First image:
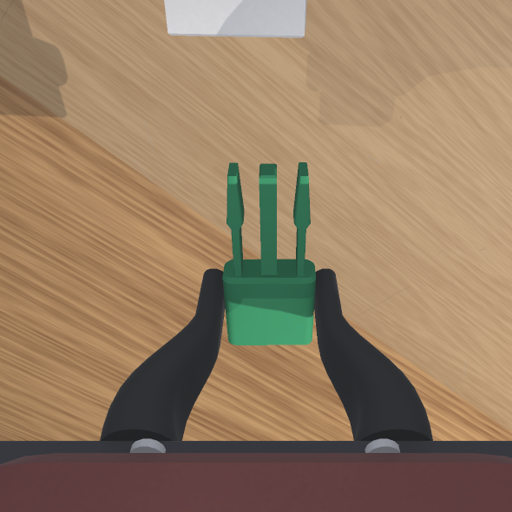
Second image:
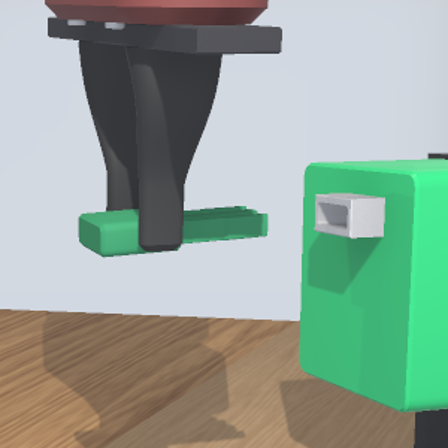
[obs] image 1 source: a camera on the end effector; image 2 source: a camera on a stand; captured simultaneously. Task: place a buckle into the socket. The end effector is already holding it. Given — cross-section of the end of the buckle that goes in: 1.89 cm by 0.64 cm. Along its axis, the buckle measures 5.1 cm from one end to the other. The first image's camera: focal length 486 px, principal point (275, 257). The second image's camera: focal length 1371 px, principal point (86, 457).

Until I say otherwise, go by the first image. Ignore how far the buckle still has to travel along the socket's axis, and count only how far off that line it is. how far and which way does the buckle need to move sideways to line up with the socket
5.0 mm left
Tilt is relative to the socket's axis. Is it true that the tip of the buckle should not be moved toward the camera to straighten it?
Yes
